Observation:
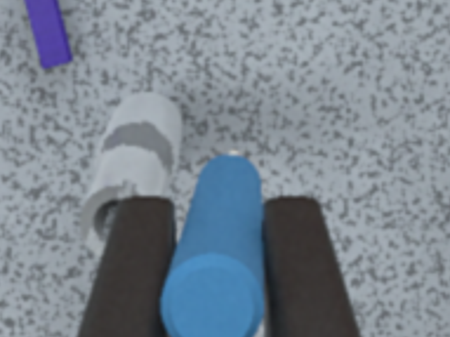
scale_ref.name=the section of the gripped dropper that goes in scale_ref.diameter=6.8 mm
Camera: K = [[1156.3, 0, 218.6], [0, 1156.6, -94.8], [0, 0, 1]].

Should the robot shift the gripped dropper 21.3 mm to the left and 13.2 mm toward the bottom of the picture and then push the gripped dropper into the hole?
No. Swing the gripped dropper's rear end 4° toward the bottom of the picture, pivoting on its tip. Then make that move, and guide it straight in.
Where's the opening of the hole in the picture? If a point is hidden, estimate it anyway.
(116, 222)
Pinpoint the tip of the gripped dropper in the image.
(234, 153)
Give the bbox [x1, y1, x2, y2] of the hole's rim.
[93, 199, 140, 246]
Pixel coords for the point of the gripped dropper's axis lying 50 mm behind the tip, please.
(226, 208)
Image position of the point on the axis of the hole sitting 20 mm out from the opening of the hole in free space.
(106, 257)
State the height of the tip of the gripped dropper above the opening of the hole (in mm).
2.8 mm
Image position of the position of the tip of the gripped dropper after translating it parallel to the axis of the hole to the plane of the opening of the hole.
(233, 150)
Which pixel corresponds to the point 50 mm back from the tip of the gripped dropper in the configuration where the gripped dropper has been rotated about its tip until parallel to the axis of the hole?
(238, 235)
